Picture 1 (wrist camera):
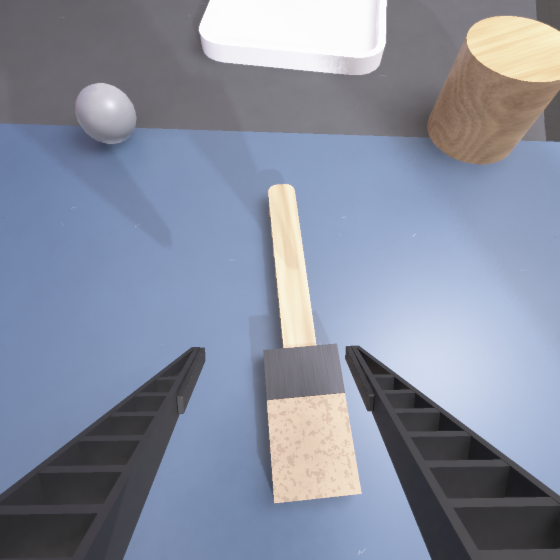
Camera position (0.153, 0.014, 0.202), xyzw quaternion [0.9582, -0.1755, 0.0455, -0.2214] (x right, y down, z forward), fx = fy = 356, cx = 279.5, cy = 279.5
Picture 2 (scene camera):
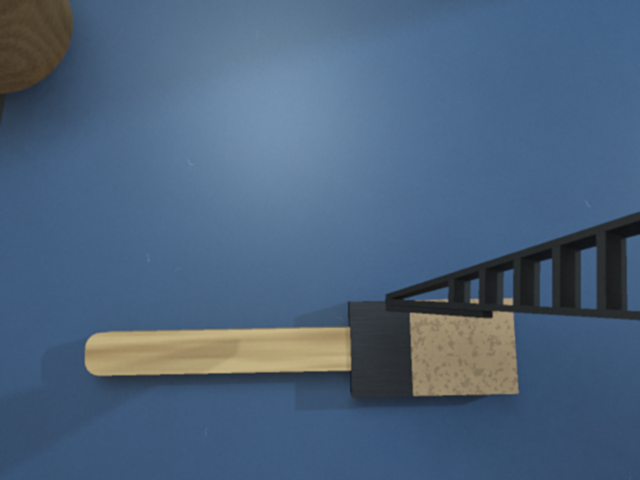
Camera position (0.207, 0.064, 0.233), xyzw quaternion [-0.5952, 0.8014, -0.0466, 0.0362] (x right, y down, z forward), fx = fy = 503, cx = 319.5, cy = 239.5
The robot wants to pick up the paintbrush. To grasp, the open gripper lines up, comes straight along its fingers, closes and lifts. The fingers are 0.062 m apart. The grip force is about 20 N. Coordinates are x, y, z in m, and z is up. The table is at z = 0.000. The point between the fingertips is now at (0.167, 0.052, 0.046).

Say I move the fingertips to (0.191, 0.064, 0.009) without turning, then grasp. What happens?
It's held firmly, and lifts cleanly.

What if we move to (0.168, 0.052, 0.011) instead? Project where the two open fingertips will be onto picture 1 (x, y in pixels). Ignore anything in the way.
(220, 369) and (336, 367)

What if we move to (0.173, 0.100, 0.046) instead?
(191, 260) and (314, 259)
